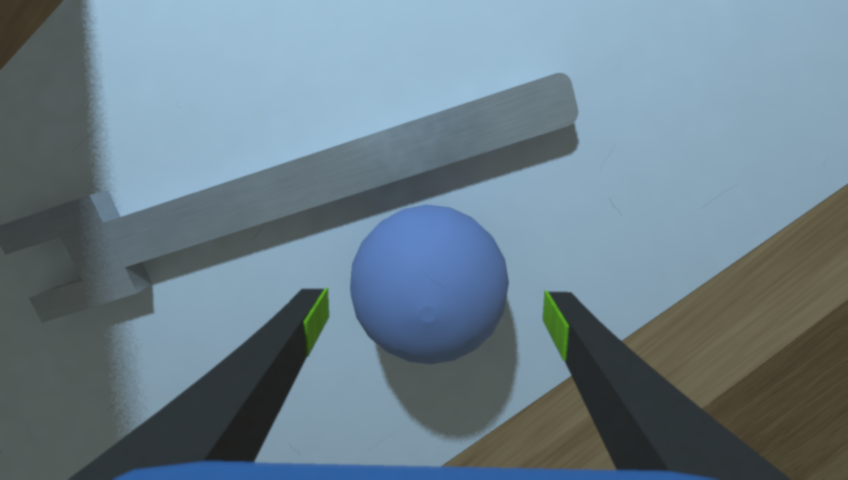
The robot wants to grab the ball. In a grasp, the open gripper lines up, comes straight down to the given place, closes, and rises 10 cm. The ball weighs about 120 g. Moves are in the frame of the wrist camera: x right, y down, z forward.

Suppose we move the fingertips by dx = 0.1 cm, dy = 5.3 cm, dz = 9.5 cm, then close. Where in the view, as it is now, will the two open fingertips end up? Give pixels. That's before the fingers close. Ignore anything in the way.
[367, 388] and [497, 390]

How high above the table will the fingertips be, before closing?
4.2 cm

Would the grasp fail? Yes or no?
Yes
